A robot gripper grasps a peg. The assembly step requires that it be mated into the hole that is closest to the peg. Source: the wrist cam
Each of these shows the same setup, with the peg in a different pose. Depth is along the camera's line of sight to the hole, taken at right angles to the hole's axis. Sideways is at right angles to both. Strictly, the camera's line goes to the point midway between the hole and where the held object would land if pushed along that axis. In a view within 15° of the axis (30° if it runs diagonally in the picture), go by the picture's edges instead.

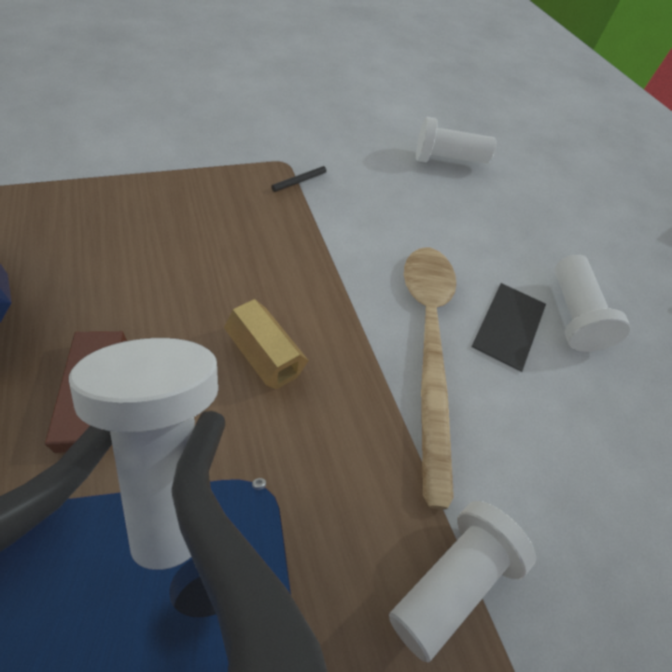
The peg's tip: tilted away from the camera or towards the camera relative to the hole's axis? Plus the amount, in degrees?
4° away
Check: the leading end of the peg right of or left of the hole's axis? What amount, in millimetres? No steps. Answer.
7.8 mm left
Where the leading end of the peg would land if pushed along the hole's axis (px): (174, 583)

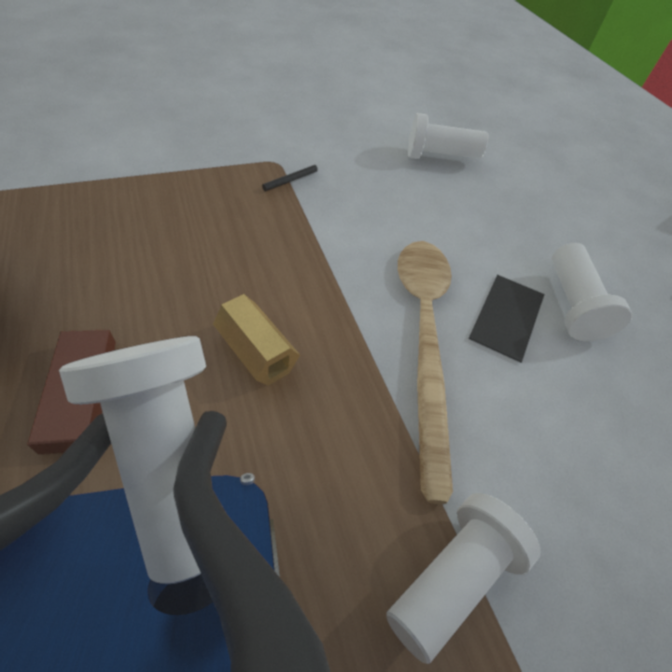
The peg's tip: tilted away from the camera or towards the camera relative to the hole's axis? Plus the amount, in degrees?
14° towards
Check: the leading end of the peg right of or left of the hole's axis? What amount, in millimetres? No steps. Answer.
0.1 mm right
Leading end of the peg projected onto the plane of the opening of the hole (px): (193, 594)
